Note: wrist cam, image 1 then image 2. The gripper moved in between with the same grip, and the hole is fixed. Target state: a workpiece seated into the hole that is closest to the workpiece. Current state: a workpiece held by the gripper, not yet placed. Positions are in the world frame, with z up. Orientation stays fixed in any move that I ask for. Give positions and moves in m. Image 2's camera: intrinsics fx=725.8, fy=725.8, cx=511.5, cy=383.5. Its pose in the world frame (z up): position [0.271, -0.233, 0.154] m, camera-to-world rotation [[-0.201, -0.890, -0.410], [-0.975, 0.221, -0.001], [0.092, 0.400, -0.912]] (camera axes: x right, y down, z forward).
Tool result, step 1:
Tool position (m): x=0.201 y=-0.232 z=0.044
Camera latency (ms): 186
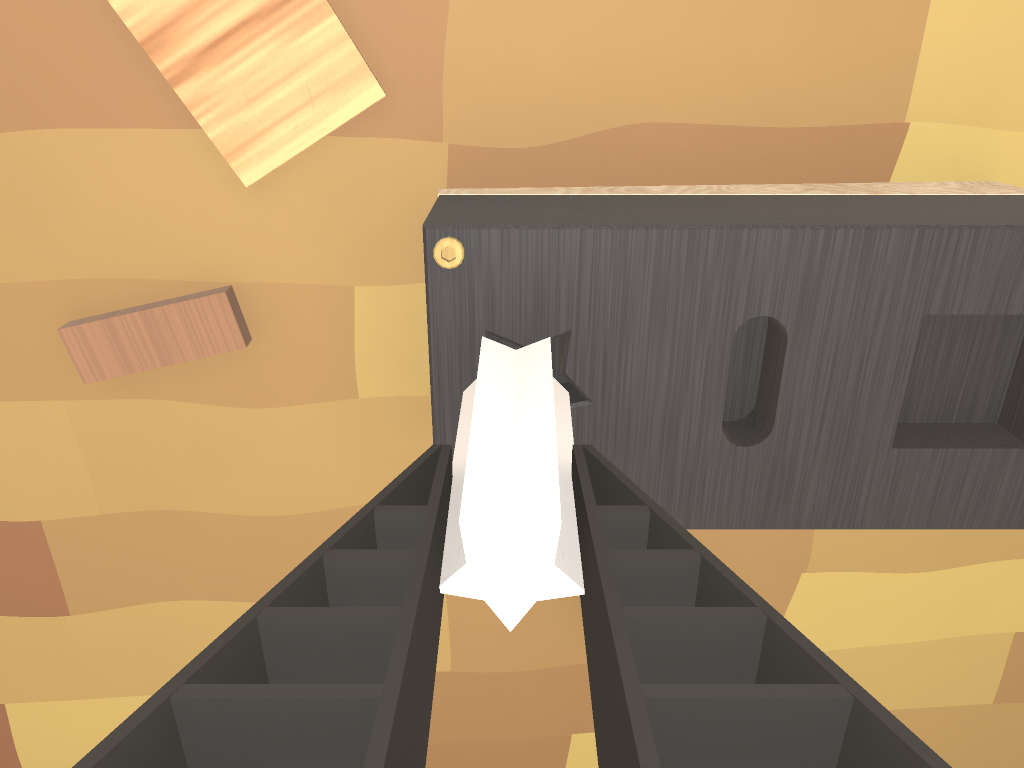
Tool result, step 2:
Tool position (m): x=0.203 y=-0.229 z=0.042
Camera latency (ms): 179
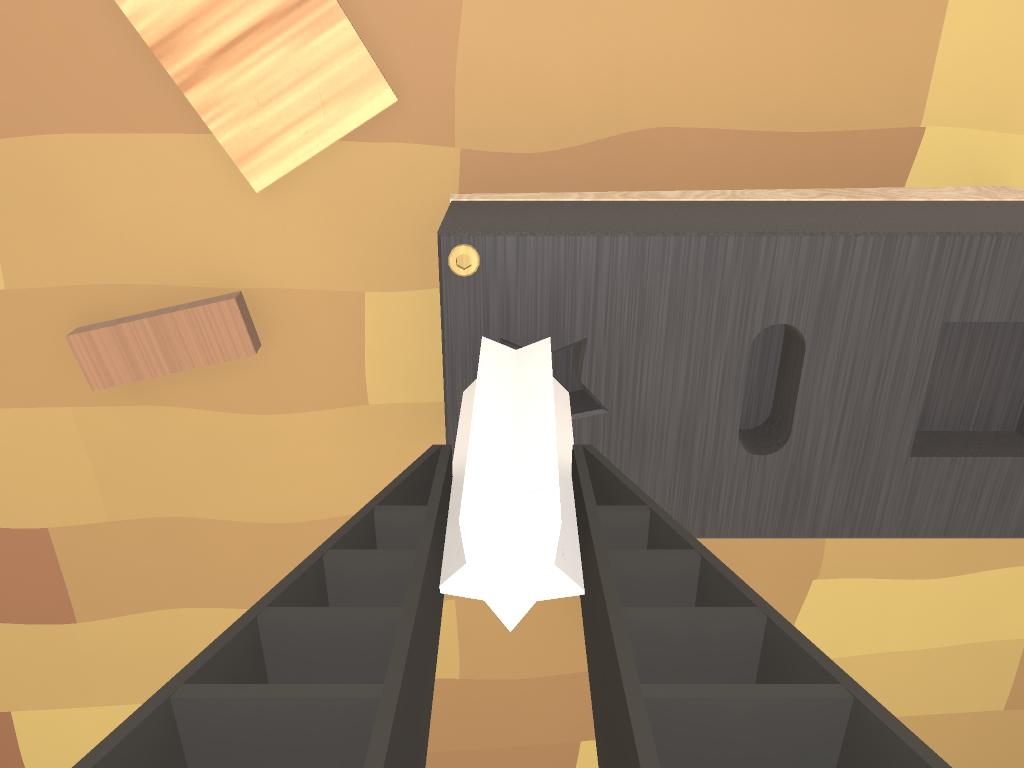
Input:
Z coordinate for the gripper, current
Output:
0.042 m
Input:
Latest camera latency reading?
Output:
179 ms
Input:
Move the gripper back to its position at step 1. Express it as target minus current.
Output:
x=-0.002 y=-0.003 z=0.002
